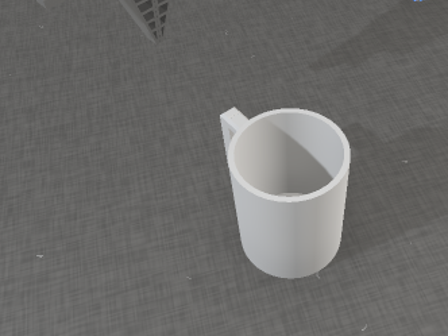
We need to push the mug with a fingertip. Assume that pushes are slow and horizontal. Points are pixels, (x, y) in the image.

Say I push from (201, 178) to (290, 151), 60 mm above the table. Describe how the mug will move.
It slides, and turns clockwise by about 45° (seen from above).
